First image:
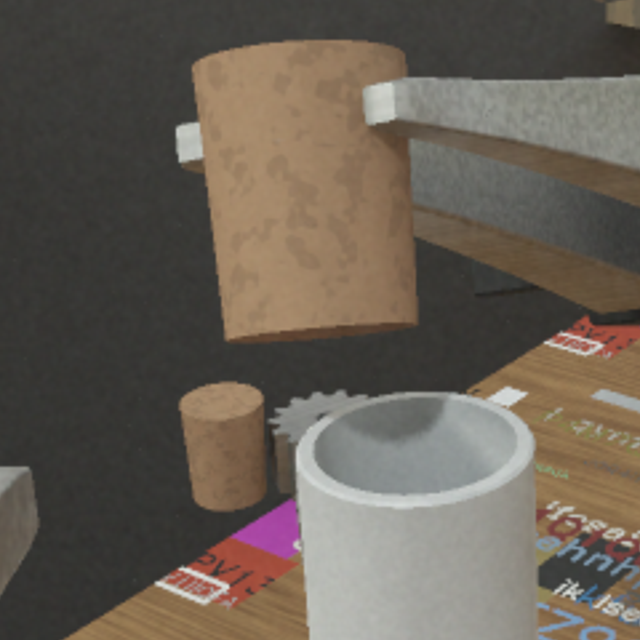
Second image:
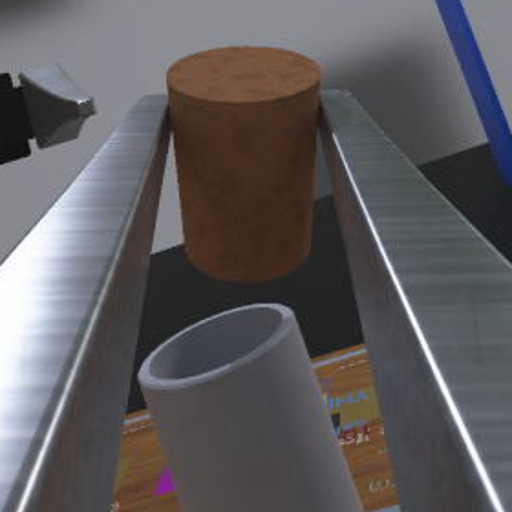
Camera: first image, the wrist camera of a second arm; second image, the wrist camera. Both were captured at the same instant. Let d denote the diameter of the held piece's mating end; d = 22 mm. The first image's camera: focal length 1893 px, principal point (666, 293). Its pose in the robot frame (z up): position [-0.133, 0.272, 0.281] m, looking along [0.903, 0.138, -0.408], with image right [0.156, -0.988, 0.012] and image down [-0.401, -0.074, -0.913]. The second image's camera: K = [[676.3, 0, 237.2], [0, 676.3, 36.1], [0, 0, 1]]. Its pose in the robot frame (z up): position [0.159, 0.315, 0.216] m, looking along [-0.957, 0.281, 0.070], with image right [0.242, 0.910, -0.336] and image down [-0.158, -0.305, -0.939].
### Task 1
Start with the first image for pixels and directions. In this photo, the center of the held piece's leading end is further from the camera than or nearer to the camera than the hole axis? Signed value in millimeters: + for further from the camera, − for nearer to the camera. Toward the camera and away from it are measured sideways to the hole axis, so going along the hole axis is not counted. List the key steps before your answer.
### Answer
The first image: leading end at (322, 333), hole at (415, 444)
The second image: leading end at (247, 241), hole at (216, 340)
Let g be the gap along the axis, d the offset away from the first image's camera, and s the offset to the right in the first image
s ≈ -9.4 mm
In the first image it looks 12.7 mm out along the axis: 0.88 g + 0.48 d + 0.01 s = 12.7
In the second image it looks 12.1 mm out along the axis: 0.95 g - 0.28 d - 0.13 s = 12.1
Solving: g = 12.5 mm, d = 3.7 mm
Final answer: 3.7
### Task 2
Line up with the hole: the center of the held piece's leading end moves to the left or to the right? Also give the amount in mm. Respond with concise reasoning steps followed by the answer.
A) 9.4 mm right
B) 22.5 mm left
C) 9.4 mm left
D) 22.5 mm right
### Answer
Leading end at (322, 333), hole at (415, 444)
Gap along the axis ≈ 12.6 mm
Pushed straight in, it lands at (329, 434)
Its miss has a component of 85.3 px to the left
Scale that way ≈ 9.04 px/mm
Offset = 85.3 / 9.04 = 9.4 mm
Final answer: A
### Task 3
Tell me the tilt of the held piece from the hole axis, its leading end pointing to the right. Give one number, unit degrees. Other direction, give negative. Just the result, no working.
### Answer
2
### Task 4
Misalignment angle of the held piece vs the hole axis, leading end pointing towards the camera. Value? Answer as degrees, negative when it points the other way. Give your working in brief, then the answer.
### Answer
If it were straight, the held piece would be seen about 65° from end-on
It's seen about 93° from end-on
Its back end leans 93 - 65 = 28° further from the camera, so its leading end points nearer to the camera
Final answer: 28
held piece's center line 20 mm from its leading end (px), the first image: (307, 153)
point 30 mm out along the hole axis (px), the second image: (154, 162)
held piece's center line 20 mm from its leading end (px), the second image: (244, 131)
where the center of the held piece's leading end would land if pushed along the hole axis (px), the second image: (273, 314)
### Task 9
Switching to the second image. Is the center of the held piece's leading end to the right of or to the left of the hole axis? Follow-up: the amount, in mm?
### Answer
10.1 mm right
